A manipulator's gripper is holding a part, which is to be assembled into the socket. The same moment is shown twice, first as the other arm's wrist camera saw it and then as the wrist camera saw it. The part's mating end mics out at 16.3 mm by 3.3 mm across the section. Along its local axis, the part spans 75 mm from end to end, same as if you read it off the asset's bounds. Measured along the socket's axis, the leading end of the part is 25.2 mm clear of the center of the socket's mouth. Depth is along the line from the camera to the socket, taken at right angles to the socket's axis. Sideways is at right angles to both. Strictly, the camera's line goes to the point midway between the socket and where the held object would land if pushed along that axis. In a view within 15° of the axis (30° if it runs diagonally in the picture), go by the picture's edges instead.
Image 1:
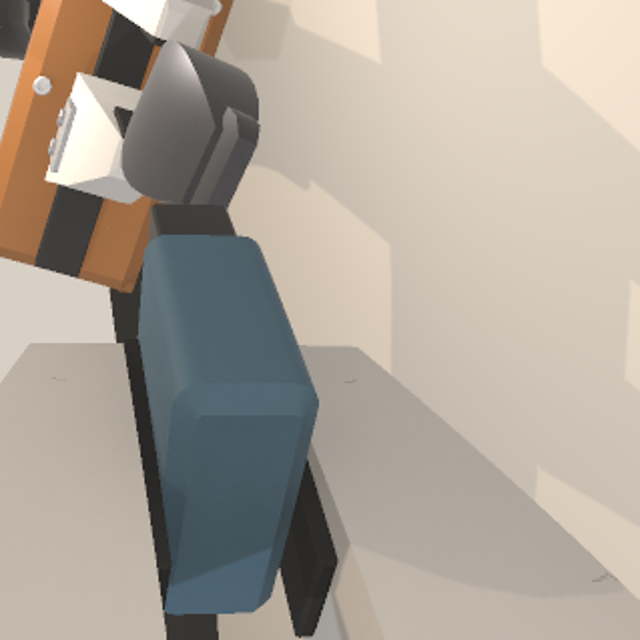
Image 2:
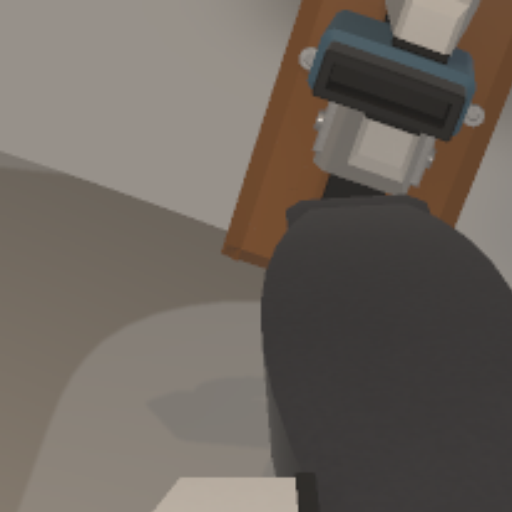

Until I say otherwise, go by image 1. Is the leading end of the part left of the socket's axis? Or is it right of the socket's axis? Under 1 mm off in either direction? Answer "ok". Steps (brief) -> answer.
Tip at (226, 187), socket at (180, 295)
Gap along the axis ≈ 25.2 mm
Pushed straight in, it lands at (269, 297)
Its miss has a component of 84.7 px right
Scale that way ≈ 10.19 px/mm
Offset = 84.7 / 10.19 = 8.3 mm
Final answer: right

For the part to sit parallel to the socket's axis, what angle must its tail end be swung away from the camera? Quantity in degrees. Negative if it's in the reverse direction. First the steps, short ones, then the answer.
Tip at (226, 187)
50 mm back along its center line: (175, 110)
If it were straight, that would be at (173, 60)
The difference has a component of 47.0 px away from the camera
At about 5.55 px/mm, that's 47.0 / 5.55 = 8.5 mm
Its tail end leans asin(8.5 / 50) = 10° that way, so its tip points toward the camera
Final answer: -10

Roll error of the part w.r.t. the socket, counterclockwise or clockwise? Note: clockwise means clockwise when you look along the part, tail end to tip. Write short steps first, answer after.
Across its tip, its midline runs from (205, 232) to (248, 140)
Matched to the socket, that would run from (222, 236) to (229, 136)
So it's rolled about 21° counterclockwise
Final answer: counterclockwise

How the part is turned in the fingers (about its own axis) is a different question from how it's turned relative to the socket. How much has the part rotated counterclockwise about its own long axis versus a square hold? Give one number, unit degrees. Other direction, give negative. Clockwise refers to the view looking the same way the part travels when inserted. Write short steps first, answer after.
Across its tip, its midline runs from (205, 232) to (248, 140)
Square in the fingers, that would run from (209, 233) to (244, 139)
So it's rolled about 5° counterclockwise
Final answer: 5

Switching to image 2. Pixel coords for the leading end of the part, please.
(353, 206)

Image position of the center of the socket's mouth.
(388, 96)

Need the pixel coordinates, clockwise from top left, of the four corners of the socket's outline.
(333, 62), (452, 104), (442, 129), (324, 88)

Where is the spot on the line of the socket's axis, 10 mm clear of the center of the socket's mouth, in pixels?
(384, 111)

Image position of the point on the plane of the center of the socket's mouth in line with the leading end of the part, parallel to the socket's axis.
(367, 153)
